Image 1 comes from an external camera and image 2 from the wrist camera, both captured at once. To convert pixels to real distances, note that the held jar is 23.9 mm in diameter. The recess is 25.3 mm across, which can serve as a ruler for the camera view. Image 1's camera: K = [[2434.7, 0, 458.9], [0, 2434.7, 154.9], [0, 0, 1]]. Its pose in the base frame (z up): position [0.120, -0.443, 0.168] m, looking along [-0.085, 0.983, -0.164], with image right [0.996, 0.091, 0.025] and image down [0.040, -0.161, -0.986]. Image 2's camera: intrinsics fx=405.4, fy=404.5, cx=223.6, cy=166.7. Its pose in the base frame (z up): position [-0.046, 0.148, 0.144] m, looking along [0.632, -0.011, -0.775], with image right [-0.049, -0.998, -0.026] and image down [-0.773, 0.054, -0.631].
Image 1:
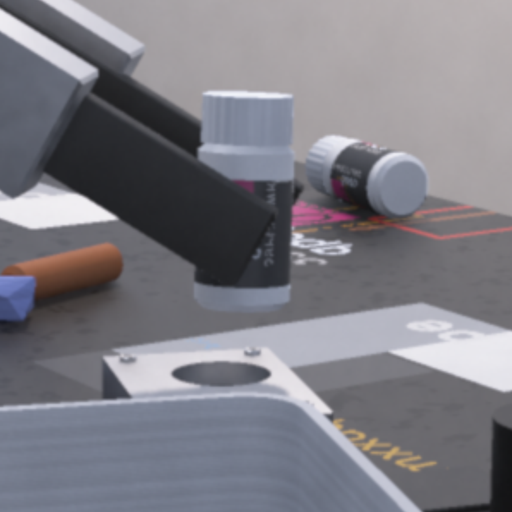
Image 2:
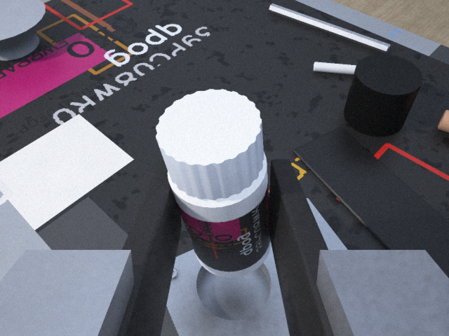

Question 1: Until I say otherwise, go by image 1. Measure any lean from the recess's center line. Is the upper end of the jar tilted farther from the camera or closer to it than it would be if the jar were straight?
farther
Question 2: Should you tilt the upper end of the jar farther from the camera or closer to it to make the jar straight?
closer
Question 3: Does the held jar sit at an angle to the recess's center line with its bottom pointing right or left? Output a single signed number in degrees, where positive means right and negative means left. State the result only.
-1
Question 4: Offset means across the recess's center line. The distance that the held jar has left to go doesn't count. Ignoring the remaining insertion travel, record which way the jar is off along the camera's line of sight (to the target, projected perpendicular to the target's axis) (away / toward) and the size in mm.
Toward, 1 mm
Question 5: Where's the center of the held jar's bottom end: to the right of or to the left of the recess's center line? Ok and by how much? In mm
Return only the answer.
right, 5 mm
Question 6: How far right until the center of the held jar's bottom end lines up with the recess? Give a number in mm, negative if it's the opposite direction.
-5
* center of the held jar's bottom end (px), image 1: (241,306)
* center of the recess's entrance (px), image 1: (221,373)
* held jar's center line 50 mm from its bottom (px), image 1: (248,107)
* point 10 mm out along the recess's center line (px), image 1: (221,334)
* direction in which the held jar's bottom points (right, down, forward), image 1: [-0.04, 1.00, 0.07]
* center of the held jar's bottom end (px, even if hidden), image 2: (232,244)
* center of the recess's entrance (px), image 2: (233,282)
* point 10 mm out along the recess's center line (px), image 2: (233,269)
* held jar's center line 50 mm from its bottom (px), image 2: (210,134)
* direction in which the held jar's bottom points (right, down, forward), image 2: [0.12, 0.63, 0.77]
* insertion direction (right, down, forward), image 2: [0.03, 0.63, 0.77]
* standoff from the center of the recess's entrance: 18 mm
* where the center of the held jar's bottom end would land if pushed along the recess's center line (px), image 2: (233,268)
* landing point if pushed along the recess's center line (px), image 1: (240,374)
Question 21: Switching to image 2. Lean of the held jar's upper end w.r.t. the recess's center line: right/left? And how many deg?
left, 5°
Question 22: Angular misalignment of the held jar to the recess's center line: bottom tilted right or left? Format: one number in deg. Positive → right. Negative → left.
5
